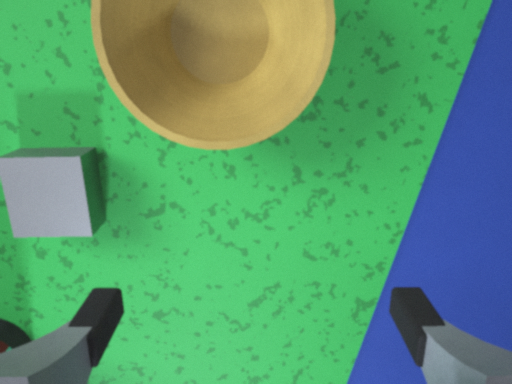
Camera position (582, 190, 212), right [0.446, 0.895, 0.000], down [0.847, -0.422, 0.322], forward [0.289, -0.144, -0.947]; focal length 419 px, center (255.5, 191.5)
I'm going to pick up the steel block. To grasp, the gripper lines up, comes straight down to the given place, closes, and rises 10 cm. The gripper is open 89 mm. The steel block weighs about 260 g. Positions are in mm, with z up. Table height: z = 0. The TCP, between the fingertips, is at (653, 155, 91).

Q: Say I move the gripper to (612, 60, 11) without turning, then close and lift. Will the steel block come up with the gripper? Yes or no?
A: Yes

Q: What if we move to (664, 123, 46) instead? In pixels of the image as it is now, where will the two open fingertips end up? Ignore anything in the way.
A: (107, 289) and (303, 289)

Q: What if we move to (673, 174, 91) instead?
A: (203, 323) and (464, 322)
